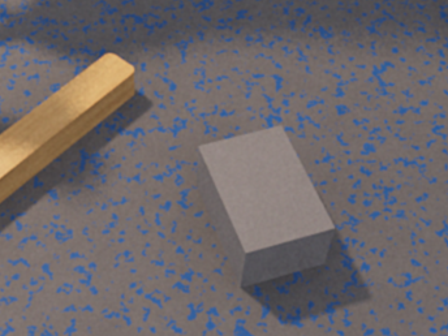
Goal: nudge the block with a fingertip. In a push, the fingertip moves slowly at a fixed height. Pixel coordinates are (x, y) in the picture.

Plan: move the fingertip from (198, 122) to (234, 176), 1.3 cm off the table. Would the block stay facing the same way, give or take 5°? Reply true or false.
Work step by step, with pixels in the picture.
In the picture, it goes mostly down.
The center of mass is at (261, 205). Projected to the push's height, it's at (260, 210).
The push's line passes through the center of mass.
Pushing down, through the center of mass, slides it with almost no turn.
Answer: true
